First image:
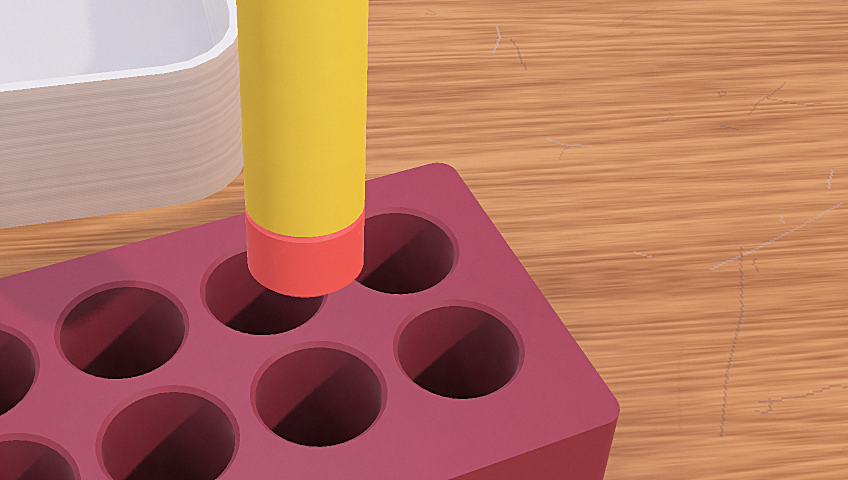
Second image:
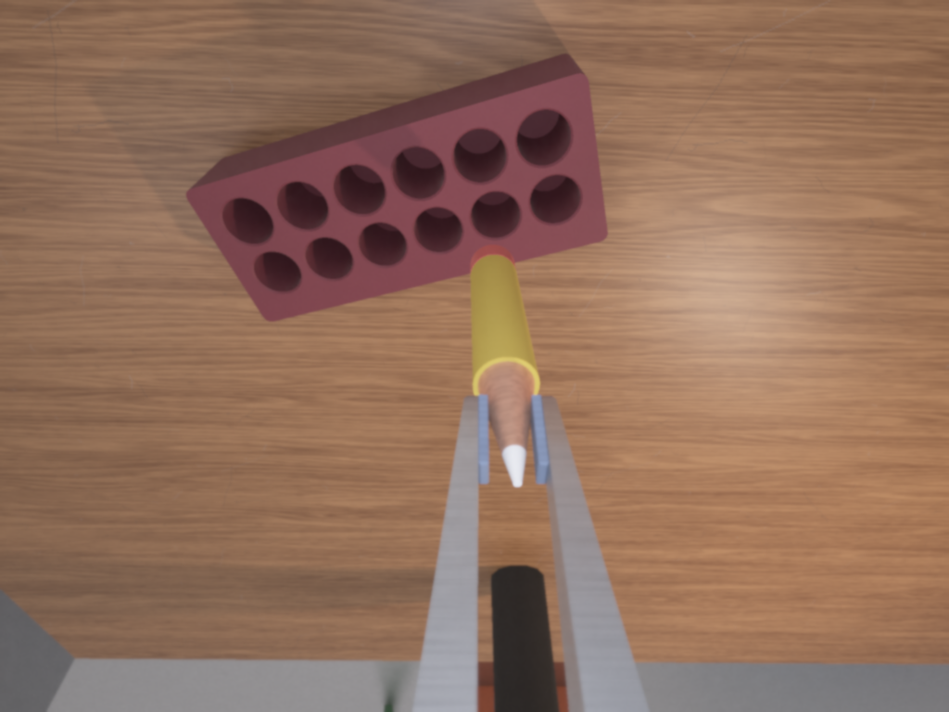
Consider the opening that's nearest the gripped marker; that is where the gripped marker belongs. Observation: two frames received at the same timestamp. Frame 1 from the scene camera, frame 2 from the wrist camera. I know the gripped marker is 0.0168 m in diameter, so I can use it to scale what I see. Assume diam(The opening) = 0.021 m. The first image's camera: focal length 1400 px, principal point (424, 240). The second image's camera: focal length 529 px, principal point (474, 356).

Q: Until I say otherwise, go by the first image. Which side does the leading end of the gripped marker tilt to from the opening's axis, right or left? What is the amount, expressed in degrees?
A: 0°
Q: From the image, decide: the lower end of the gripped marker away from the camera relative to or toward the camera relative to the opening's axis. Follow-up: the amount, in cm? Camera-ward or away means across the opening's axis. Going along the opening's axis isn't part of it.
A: Toward, 0.43 cm
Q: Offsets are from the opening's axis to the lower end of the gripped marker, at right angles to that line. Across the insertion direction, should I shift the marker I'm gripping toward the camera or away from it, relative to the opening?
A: I should shift it away from the camera.
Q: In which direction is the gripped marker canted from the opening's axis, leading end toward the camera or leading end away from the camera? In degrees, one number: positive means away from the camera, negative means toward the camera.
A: -8
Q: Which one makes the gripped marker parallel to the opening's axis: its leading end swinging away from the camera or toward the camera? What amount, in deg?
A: Away, 8°
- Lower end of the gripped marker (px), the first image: (305, 265)
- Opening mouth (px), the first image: (319, 392)
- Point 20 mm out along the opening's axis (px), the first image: (319, 310)
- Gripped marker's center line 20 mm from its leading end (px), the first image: (304, 149)
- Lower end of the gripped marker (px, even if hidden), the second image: (492, 264)
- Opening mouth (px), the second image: (495, 216)
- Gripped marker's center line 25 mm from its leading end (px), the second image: (495, 292)
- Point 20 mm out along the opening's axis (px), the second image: (497, 237)
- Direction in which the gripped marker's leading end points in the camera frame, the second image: [-0.02, -0.52, 0.85]
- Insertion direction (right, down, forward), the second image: [-0.01, -0.63, 0.77]
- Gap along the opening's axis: 3.43 cm
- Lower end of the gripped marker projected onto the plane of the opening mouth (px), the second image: (489, 225)
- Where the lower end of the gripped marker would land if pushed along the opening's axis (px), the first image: (306, 413)
